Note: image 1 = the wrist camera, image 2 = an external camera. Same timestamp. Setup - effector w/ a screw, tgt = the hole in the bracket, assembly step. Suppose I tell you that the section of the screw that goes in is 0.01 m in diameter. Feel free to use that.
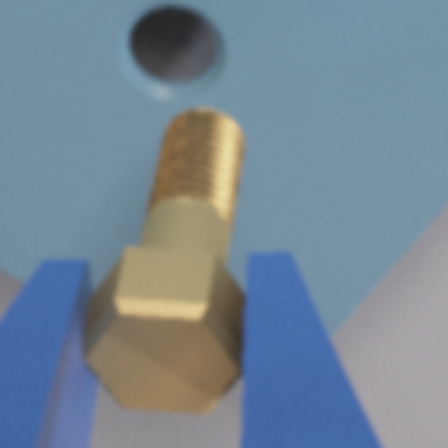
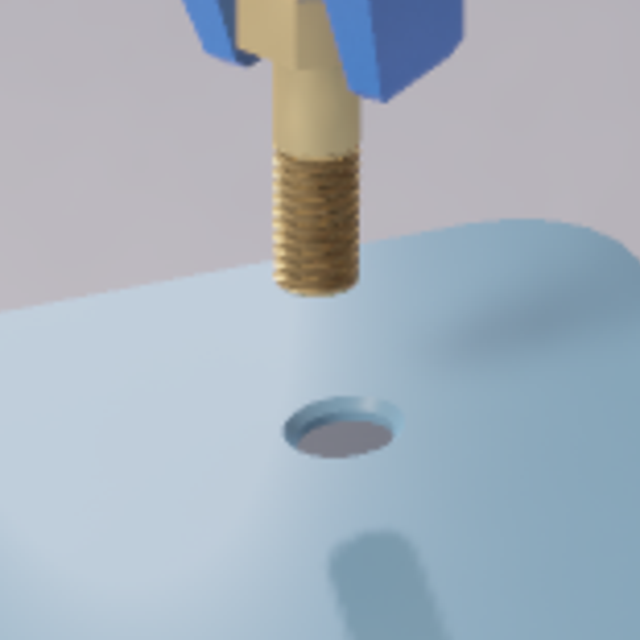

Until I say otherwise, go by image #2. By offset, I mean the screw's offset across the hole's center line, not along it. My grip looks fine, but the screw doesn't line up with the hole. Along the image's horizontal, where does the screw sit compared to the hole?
To the left of it.
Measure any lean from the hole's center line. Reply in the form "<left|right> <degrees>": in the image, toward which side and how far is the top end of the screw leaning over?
right 6
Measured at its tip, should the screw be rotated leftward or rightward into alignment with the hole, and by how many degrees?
Rightward, 6°
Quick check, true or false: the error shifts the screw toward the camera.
False
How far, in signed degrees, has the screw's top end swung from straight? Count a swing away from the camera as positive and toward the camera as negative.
+2°
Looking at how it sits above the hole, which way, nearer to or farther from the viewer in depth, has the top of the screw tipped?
Away from the viewer
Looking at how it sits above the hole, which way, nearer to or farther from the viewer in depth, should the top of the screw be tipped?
Toward the viewer
